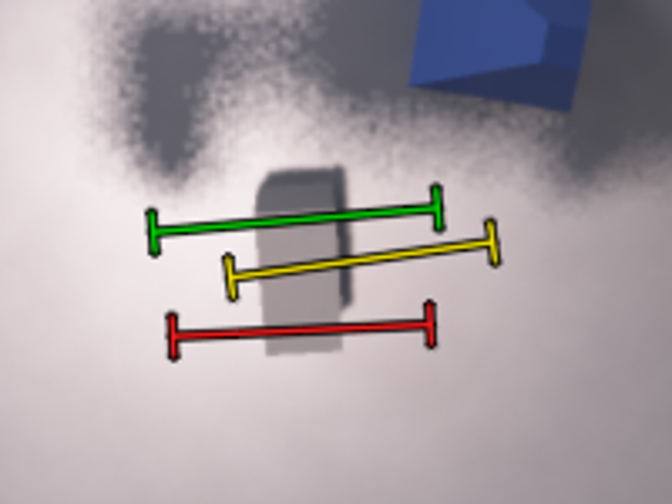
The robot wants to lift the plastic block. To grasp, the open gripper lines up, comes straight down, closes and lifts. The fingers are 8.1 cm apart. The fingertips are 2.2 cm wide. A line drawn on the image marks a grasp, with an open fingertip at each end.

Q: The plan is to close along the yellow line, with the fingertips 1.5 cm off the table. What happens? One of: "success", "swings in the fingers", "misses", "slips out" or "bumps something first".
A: success
